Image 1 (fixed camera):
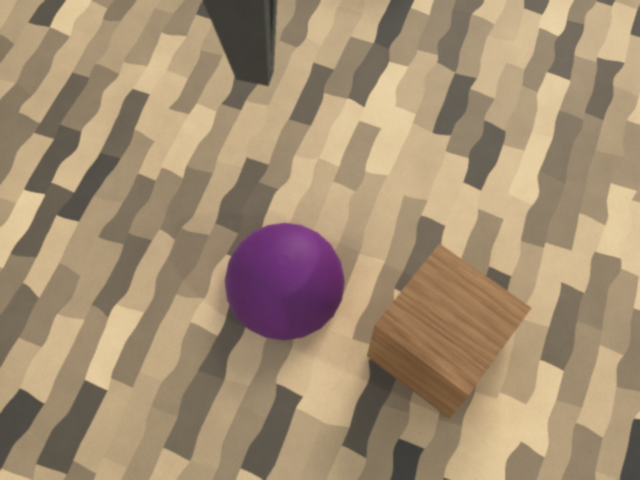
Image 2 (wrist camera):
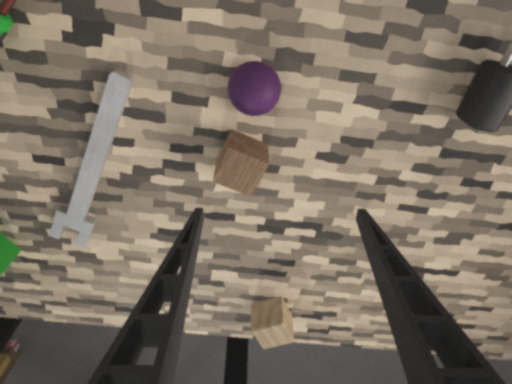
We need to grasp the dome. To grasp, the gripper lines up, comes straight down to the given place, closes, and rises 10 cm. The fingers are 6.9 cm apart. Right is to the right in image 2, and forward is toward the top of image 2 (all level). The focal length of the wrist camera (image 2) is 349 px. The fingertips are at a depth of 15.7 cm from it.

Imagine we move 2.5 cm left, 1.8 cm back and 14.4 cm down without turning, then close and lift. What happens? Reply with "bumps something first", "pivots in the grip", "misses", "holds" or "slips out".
misses

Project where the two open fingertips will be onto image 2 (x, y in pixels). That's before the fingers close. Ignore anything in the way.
[198, 123] and [282, 123]
